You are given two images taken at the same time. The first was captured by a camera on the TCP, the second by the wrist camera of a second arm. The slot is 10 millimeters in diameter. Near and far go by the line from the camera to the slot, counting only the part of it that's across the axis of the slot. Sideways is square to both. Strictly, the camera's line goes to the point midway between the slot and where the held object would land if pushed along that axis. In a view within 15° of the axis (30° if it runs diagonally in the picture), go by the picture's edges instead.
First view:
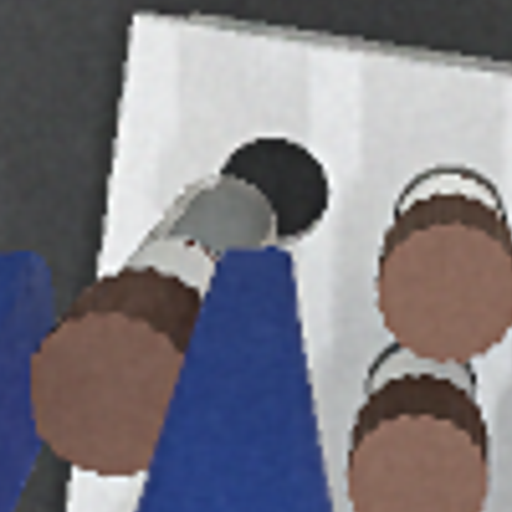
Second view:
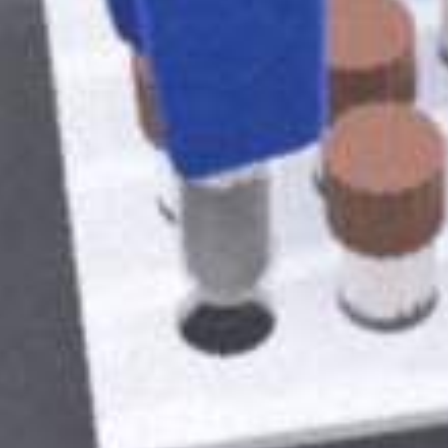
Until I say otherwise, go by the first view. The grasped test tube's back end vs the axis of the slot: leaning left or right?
Left
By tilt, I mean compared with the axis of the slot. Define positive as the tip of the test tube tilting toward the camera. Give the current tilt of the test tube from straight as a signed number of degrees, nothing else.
3
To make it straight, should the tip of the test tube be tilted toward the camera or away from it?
The tip should be tilted 3° away from the camera.
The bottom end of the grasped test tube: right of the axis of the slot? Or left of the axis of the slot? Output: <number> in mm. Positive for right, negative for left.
-2.9
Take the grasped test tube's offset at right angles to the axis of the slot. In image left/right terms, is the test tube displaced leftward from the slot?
Yes
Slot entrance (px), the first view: (272, 192)
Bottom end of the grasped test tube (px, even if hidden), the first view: (225, 224)
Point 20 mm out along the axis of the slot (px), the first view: (250, 258)
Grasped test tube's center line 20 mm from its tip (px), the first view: (170, 306)
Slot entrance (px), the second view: (226, 317)
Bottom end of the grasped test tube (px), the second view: (227, 268)
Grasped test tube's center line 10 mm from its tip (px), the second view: (225, 202)
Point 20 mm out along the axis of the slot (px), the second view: (211, 177)
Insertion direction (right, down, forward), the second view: [0.00, 0.64, 0.77]
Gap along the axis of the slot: 10.7 mm
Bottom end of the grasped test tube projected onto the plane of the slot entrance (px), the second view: (234, 340)
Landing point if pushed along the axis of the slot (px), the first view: (238, 191)
